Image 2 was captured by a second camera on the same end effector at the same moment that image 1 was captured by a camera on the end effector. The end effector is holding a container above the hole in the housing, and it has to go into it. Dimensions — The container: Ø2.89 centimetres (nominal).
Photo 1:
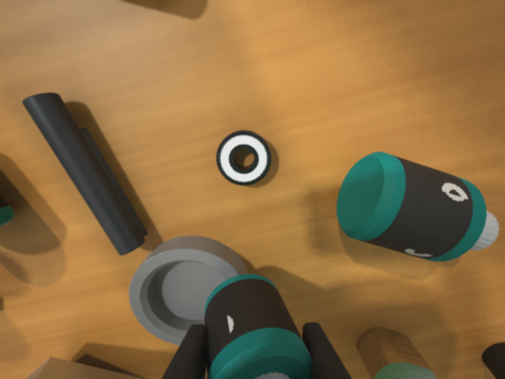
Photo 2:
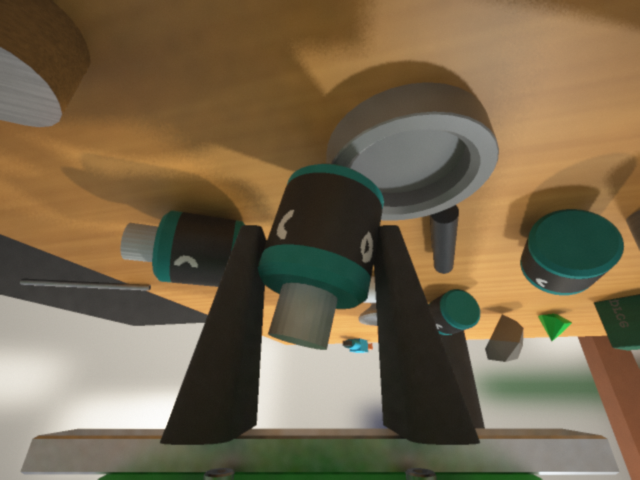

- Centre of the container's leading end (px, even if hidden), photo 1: [242, 303]
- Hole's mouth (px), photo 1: [189, 302]
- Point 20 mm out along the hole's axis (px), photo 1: [172, 350]
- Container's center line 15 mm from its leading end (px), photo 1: [251, 337]
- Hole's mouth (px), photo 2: [407, 180]
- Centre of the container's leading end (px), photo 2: [335, 192]
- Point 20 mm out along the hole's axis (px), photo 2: [417, 240]
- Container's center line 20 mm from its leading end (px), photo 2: [320, 252]
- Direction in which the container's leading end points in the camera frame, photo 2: [0.23, -0.87, 0.43]
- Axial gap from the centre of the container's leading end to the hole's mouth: 3 mm
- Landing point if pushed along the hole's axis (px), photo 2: [335, 184]
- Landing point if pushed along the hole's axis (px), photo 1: [242, 297]

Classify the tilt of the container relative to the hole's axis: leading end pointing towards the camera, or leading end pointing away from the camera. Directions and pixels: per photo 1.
Away

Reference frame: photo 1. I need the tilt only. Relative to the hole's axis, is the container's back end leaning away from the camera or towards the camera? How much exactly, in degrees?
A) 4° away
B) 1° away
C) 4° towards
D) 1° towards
C

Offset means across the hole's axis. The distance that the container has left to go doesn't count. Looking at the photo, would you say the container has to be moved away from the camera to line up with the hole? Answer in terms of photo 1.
Yes

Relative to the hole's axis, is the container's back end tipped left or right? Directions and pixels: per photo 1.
Right

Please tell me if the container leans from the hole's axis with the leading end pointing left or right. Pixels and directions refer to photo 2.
Right

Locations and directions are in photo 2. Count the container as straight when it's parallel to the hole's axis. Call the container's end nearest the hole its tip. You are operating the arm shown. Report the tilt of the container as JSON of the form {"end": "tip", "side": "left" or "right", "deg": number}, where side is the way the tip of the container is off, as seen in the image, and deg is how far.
{"end": "tip", "side": "right", "deg": 13}
